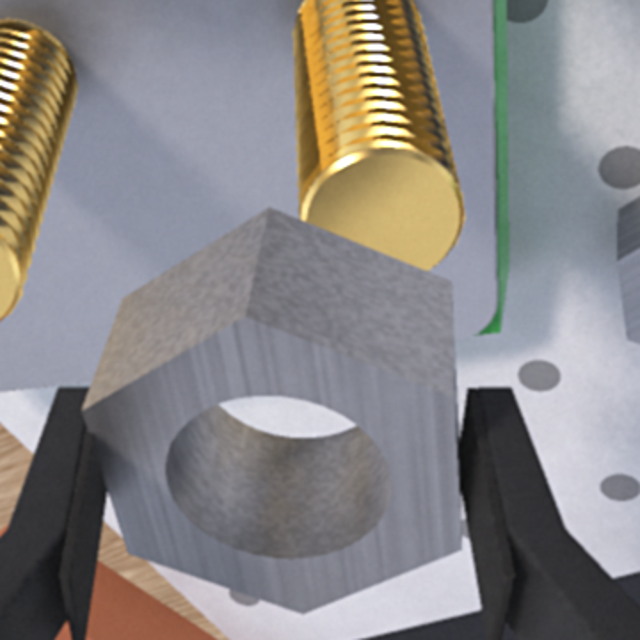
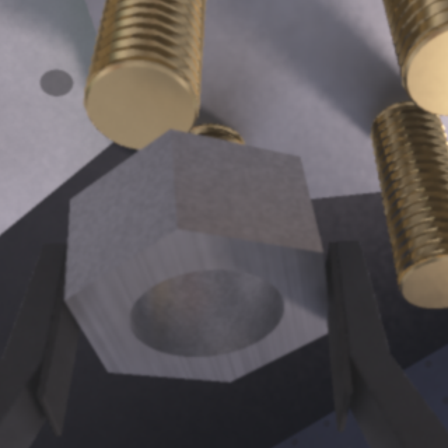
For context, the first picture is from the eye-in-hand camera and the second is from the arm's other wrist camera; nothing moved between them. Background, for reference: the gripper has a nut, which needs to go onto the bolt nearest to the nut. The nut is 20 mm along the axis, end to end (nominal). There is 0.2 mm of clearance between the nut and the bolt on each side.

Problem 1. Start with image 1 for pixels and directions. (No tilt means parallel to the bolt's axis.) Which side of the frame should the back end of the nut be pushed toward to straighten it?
Right

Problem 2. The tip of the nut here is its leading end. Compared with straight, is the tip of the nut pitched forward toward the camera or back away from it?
The tip is pitched back away from the camera.

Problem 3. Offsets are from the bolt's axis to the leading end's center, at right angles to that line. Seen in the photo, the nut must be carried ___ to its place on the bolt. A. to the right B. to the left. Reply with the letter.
A
